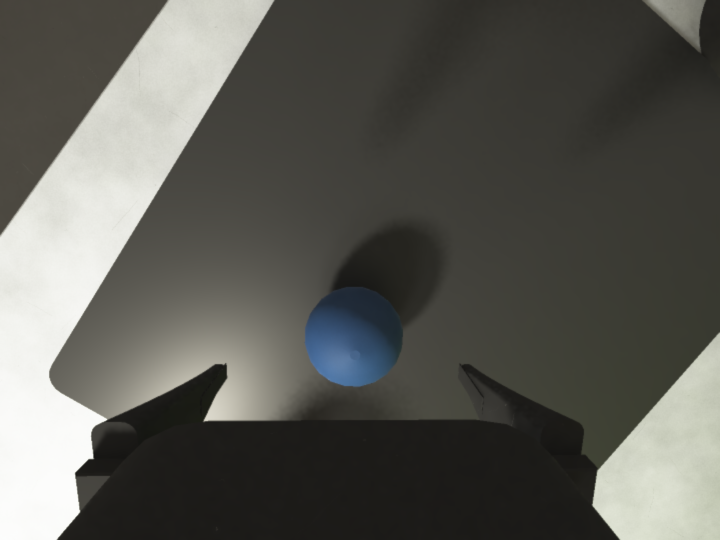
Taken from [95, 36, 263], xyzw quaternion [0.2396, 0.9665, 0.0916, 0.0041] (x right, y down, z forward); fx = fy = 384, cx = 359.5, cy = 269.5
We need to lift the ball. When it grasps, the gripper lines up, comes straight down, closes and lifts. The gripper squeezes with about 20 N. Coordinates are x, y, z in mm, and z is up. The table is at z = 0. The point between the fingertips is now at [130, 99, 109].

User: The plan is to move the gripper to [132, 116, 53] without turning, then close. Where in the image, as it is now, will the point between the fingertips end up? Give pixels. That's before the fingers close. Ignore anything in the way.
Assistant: [355, 354]

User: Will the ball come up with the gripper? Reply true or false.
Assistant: false

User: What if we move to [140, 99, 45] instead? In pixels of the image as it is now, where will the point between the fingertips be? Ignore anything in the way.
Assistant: [328, 331]

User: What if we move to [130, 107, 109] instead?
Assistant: [352, 386]
